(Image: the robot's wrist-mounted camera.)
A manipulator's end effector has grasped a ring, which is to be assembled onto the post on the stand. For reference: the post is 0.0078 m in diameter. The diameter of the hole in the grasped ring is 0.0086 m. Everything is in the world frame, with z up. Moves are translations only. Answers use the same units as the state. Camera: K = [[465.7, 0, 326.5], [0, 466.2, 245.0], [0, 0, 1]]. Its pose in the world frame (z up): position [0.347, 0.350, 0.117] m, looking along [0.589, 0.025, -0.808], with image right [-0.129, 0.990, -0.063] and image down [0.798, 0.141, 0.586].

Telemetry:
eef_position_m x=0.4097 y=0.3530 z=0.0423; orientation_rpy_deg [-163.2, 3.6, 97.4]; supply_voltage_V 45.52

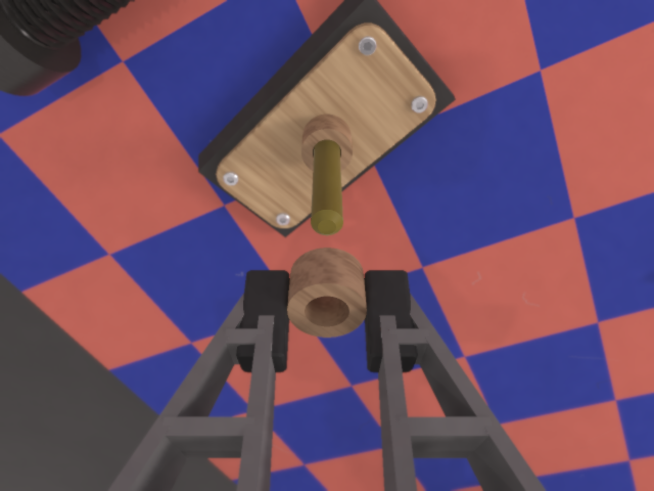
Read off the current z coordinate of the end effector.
0.0423
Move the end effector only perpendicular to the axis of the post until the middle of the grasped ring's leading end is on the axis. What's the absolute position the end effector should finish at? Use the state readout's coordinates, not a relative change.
x=0.4097 y=0.3530 z=0.0423
